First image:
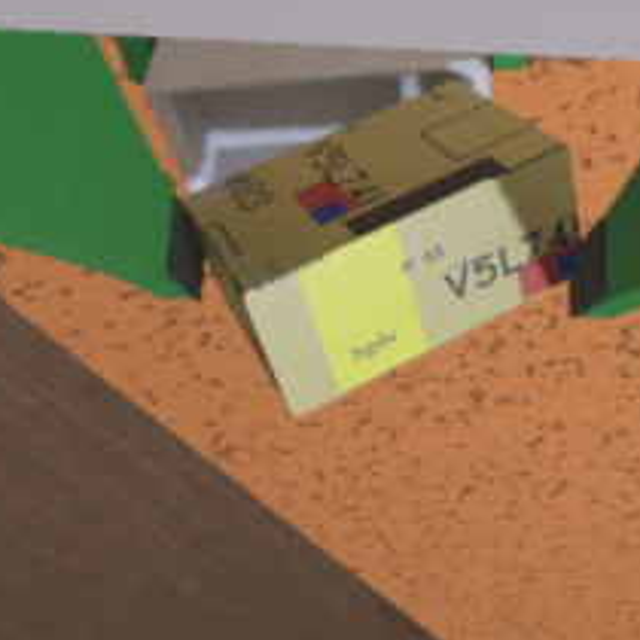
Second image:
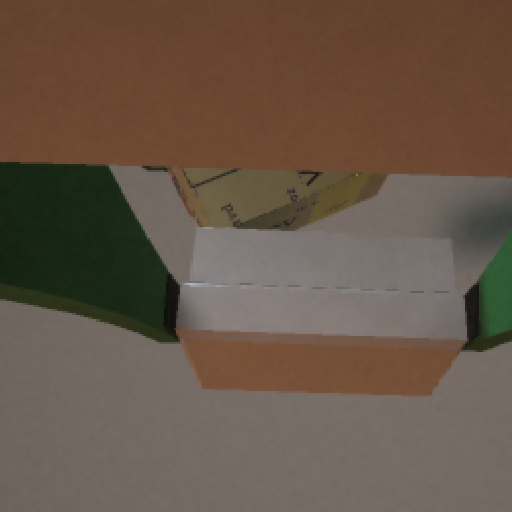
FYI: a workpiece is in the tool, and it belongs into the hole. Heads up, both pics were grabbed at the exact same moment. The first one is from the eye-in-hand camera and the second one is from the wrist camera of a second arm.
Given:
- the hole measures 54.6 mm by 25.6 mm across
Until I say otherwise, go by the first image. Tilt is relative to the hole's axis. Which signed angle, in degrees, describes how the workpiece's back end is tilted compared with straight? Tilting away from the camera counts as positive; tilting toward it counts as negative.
-24°
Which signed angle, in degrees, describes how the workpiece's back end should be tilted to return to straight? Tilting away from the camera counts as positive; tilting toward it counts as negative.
+24°
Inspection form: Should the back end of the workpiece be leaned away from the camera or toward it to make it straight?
The back end should be leaned 24° away from the camera.
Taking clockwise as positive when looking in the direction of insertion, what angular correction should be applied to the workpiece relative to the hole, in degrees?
3°
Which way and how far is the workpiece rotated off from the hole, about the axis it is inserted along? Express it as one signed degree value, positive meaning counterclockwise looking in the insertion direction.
+3°
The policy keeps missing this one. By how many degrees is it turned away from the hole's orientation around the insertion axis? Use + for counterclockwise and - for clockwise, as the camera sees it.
3°
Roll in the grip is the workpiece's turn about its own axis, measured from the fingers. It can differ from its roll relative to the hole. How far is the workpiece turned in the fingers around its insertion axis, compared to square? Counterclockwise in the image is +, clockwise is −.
17°
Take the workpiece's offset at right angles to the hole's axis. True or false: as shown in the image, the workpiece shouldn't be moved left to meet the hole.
False
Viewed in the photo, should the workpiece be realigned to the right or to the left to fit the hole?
Left
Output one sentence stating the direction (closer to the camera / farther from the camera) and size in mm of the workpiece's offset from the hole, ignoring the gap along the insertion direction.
The workpiece is 2.6 mm closer to the camera.
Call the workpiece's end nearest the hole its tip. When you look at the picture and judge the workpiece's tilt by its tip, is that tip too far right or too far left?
The tip is too far left.
